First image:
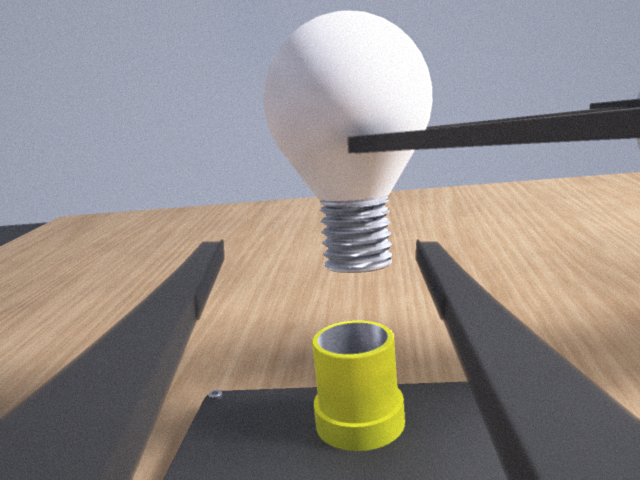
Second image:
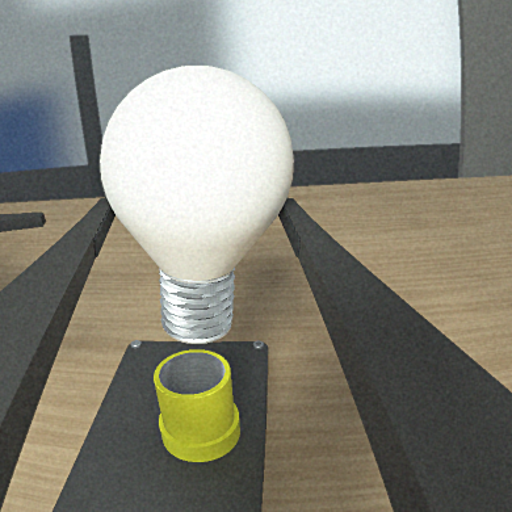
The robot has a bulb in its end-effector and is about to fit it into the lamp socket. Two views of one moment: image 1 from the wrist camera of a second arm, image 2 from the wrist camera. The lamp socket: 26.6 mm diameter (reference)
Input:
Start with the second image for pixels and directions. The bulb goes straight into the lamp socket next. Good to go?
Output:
No. Swing the bulb's top 6° to the left, pivoting on its lower end. Move the bulb 4.4 mm to the left and 5.2 mm further from the camera. Then slide it straight in.
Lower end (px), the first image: (358, 265)
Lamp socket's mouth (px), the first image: (352, 337)
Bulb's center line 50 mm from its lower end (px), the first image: (348, 129)
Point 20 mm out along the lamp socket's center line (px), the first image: (348, 288)
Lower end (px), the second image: (196, 324)
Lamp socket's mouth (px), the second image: (191, 372)
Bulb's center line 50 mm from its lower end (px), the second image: (196, 193)
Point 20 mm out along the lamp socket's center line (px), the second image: (186, 332)
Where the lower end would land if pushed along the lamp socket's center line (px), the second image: (204, 379)
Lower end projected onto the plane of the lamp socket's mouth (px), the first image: (363, 330)
